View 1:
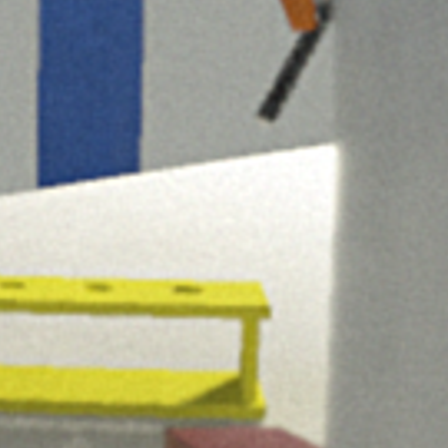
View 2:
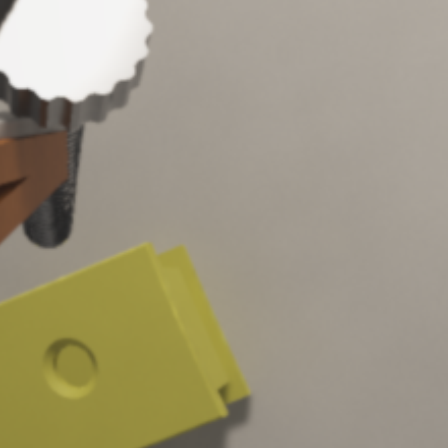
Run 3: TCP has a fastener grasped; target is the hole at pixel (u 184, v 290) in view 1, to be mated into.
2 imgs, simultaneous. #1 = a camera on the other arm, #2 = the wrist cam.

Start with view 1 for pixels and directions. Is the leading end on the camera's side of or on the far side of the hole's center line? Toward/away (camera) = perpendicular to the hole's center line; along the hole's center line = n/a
far side
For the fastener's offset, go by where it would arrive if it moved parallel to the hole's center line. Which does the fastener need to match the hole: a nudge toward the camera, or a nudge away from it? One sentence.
It needs a nudge toward the camera.
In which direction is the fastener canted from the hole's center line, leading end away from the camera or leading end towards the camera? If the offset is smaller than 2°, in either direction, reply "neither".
towards
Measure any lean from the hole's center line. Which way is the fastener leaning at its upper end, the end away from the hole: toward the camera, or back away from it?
Back away from it
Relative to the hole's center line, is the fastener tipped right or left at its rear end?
right
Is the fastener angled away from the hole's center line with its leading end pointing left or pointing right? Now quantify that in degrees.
27° left
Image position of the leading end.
[263, 122]
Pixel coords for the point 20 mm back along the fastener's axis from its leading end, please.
[300, 56]
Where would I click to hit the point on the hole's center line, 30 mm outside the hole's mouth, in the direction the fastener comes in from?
[188, 165]
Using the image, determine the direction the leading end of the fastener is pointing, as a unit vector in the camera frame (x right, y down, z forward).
[-0.49, 0.87, -0.06]
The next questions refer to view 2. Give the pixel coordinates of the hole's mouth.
[70, 368]
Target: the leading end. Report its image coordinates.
[47, 225]
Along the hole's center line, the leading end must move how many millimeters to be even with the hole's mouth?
39.9 mm
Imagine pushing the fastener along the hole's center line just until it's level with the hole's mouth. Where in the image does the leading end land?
[138, 235]
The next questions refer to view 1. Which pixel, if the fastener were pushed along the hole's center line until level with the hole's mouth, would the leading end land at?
[257, 279]
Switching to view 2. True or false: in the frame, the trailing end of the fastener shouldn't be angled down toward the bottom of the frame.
False
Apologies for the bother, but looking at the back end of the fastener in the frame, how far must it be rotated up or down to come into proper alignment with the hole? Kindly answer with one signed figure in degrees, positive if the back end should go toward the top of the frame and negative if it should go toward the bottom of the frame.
-19°
